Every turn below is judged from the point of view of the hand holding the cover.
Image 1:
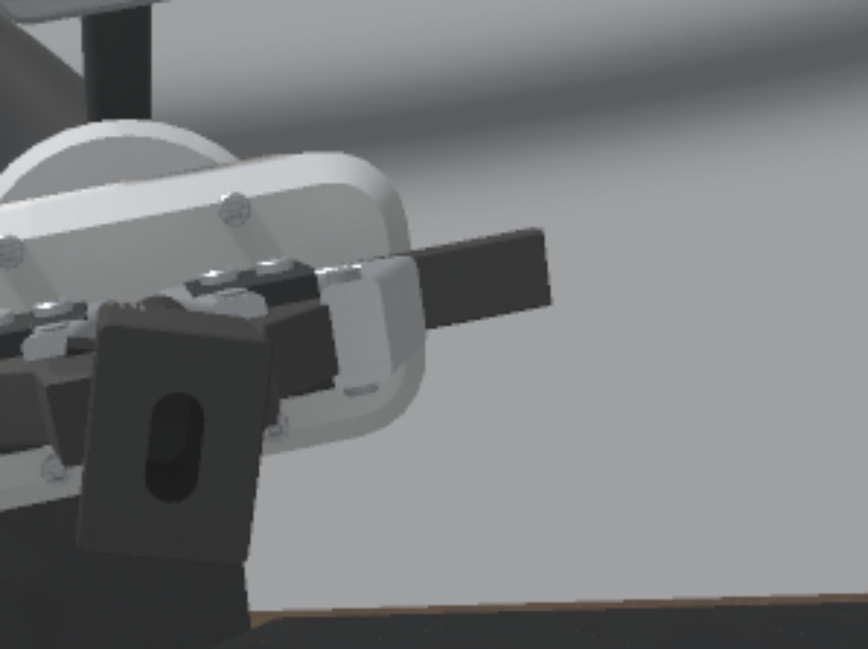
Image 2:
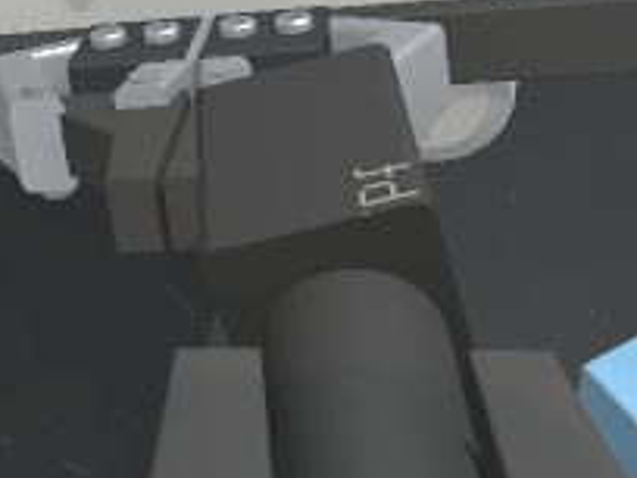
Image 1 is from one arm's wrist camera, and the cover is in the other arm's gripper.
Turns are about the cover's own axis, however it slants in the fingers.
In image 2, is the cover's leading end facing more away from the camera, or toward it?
away

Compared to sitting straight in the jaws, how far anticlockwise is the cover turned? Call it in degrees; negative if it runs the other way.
18
